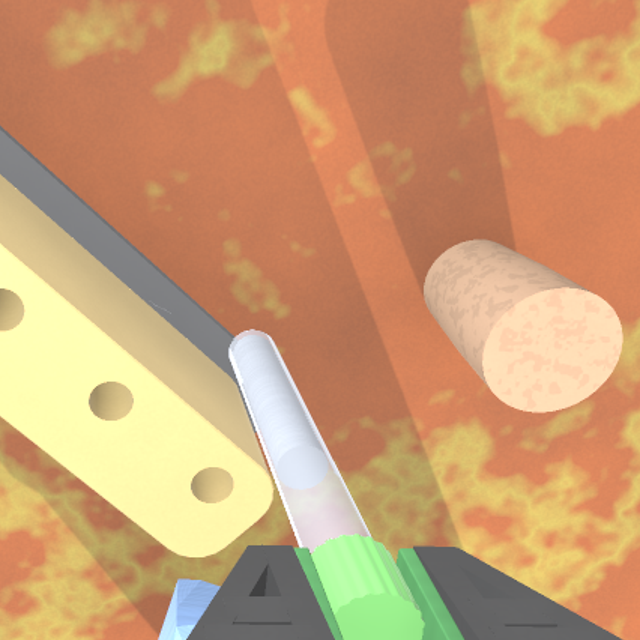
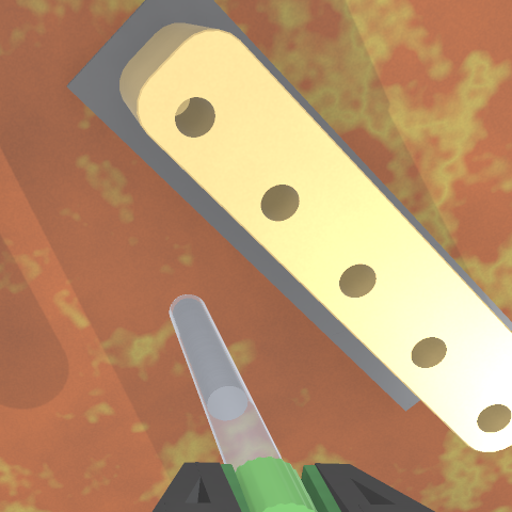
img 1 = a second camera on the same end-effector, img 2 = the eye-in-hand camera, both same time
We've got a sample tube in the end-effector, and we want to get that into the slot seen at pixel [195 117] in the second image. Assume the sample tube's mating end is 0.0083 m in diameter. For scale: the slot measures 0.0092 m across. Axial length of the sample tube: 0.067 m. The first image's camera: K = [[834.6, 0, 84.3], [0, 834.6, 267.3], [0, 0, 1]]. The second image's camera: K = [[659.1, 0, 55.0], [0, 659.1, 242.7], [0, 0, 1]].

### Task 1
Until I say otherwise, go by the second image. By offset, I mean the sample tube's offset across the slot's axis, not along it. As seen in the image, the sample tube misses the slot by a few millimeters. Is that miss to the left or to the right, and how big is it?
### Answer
To the left, 2 mm

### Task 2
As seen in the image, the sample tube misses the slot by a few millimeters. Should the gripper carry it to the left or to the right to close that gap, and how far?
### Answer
To the right, 2 mm

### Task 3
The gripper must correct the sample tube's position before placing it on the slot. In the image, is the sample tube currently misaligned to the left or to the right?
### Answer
To the left

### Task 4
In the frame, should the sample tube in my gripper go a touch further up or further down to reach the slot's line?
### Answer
up
